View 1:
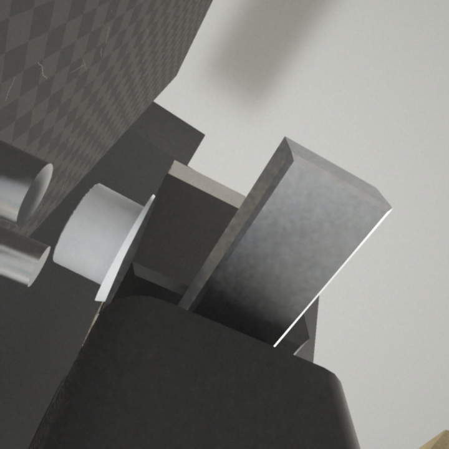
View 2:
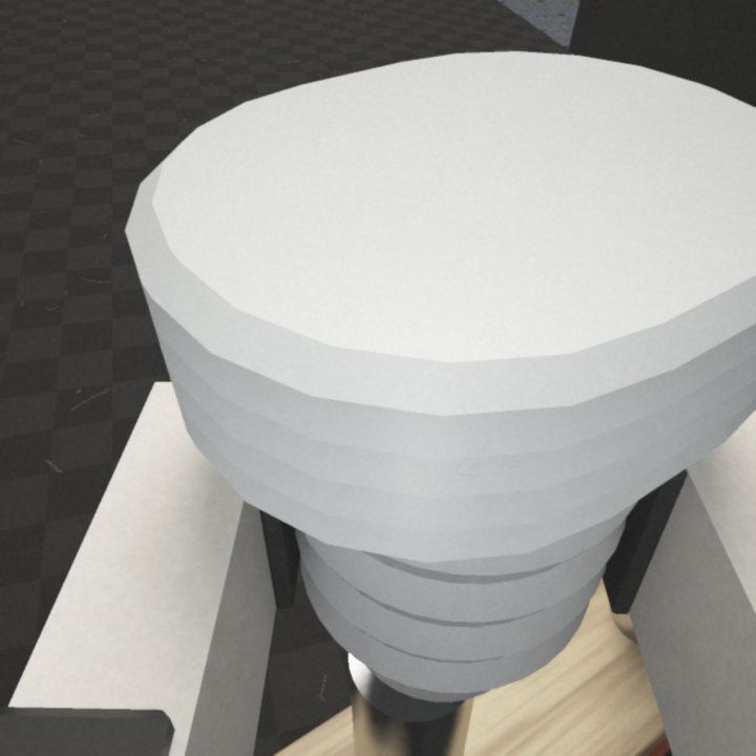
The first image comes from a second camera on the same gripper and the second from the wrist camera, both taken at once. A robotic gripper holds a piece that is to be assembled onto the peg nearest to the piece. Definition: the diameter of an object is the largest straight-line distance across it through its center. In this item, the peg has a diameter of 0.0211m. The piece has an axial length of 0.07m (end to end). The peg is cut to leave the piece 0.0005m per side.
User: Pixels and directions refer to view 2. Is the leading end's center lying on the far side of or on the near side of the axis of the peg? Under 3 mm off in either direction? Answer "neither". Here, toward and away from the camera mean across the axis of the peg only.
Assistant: neither
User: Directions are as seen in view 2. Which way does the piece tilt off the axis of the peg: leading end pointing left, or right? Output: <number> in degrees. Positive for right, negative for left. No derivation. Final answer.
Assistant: -0.7
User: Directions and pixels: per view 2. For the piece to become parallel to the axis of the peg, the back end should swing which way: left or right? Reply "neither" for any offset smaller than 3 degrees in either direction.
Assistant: neither
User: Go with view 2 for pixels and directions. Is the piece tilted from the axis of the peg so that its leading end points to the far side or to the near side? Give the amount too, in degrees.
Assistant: far side, 5.1 degrees
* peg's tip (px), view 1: [35, 194]
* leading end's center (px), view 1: [77, 222]
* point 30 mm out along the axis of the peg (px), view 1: [128, 236]
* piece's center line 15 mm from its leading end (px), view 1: [121, 244]
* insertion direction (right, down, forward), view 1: [-0.88, -0.43, -0.22]
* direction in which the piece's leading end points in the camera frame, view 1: [-0.87, -0.47, -0.14]
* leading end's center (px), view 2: [437, 604]
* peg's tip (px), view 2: [414, 654]
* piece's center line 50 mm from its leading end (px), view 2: [469, 352]
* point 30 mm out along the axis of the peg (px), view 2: [421, 537]
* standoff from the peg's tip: 14.1 mm
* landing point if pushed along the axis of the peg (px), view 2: [432, 653]
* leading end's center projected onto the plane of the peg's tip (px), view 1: [33, 202]
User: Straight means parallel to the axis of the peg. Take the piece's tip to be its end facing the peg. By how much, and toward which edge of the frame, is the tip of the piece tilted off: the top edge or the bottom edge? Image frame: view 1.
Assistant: 3.0° toward the top edge
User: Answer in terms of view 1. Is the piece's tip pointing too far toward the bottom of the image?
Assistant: No
